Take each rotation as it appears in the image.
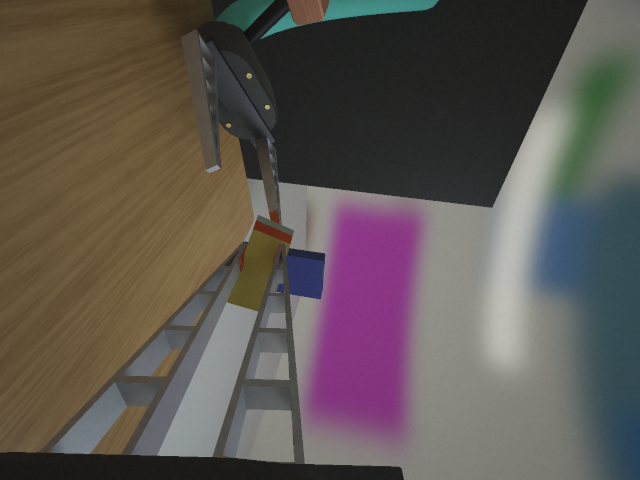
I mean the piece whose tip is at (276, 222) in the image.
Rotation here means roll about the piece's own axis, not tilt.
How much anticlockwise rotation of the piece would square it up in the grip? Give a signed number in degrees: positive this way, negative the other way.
+29
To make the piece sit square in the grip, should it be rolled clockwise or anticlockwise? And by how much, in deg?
29° anticlockwise
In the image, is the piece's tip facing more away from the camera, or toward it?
away
